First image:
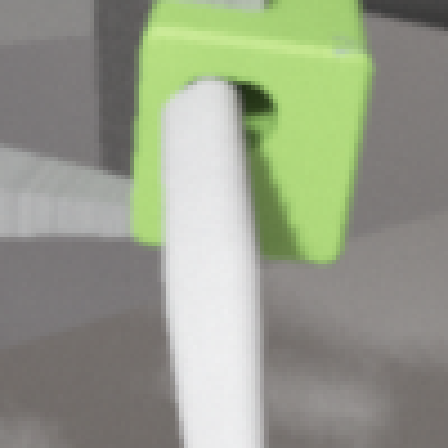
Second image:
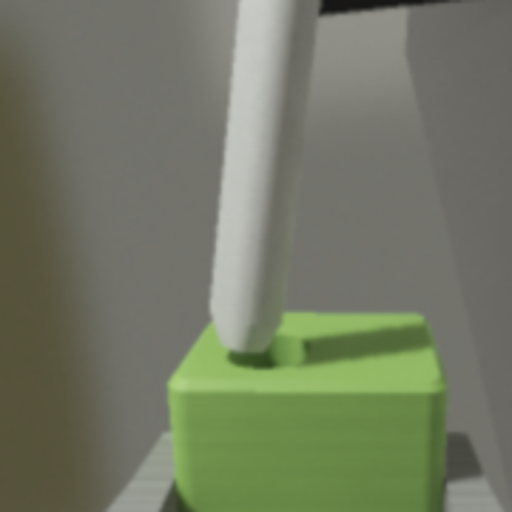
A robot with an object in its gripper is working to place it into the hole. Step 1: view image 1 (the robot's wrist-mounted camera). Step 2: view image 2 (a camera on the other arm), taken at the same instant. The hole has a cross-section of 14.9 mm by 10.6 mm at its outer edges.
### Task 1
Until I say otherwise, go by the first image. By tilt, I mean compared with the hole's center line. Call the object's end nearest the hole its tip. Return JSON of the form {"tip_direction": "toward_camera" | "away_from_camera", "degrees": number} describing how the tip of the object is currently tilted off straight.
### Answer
{"tip_direction": "toward_camera", "degrees": 7}
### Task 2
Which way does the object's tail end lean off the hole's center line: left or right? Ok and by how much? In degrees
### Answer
Right, 6°
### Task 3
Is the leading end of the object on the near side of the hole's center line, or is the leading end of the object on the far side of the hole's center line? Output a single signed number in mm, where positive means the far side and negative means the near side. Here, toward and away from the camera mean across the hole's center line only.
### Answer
-3
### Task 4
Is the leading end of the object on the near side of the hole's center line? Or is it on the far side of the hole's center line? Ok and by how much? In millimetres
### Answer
Near side, 3 mm
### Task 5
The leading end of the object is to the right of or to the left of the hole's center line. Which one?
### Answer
Left
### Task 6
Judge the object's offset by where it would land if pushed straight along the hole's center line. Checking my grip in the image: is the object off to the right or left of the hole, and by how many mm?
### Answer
Left, 4 mm
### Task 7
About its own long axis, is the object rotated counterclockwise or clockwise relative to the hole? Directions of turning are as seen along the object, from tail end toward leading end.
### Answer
Counterclockwise
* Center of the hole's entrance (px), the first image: (225, 114)
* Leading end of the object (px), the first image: (199, 96)
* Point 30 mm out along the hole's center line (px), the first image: (216, 207)
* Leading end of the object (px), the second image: (242, 346)
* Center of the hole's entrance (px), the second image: (269, 350)
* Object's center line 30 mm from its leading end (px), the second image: (268, 103)
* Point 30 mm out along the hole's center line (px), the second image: (261, 115)
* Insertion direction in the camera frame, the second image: [-0.01, 0.95, 0.30]
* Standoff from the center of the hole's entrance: 2 mm
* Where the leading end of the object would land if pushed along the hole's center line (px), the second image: (243, 359)
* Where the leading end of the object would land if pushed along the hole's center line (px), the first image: (200, 91)
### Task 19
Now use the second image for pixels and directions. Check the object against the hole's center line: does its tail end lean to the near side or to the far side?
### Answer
Far side
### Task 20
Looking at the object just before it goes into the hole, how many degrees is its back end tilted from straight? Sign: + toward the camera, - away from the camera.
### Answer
-5°
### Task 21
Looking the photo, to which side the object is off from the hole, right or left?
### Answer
Left
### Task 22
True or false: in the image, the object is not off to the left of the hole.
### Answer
False
